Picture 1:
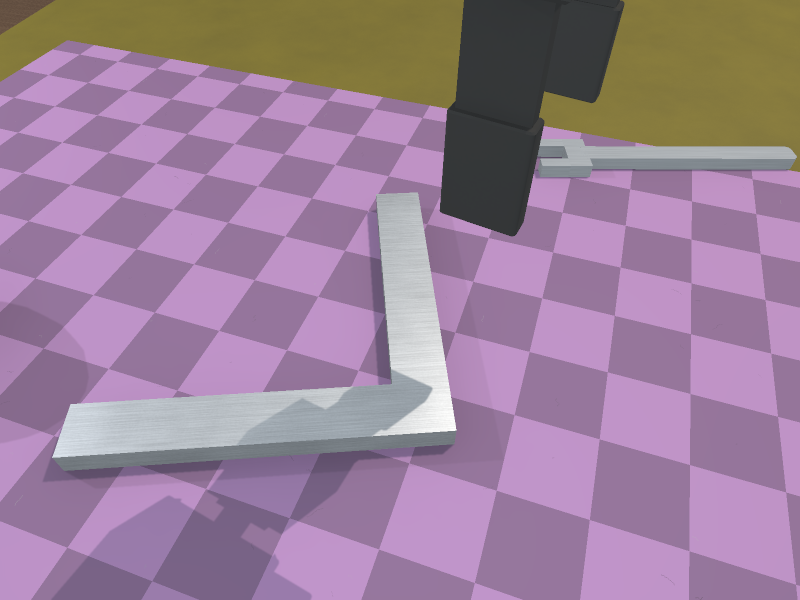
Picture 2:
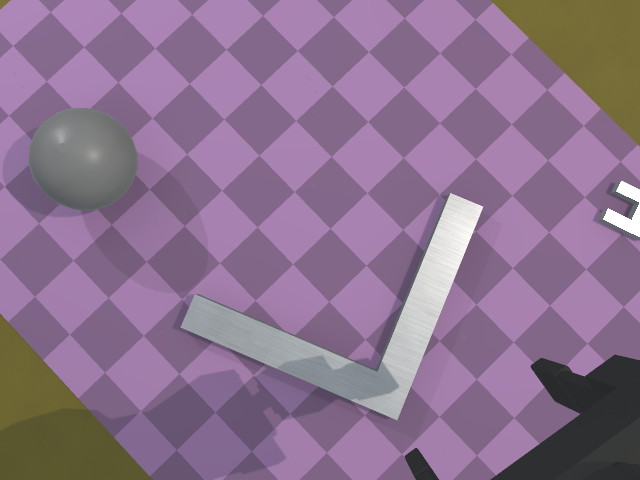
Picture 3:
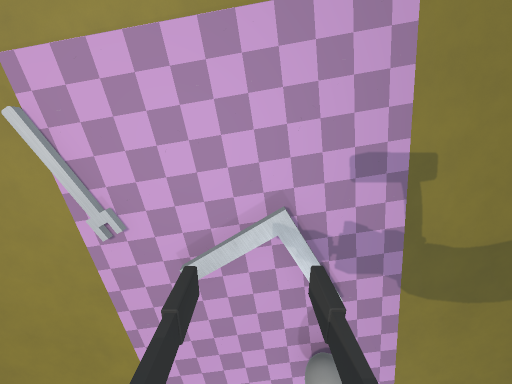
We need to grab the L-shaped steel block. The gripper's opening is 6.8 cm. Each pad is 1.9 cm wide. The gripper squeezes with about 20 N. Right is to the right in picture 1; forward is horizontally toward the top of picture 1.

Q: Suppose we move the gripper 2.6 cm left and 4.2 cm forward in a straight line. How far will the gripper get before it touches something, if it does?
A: All the way
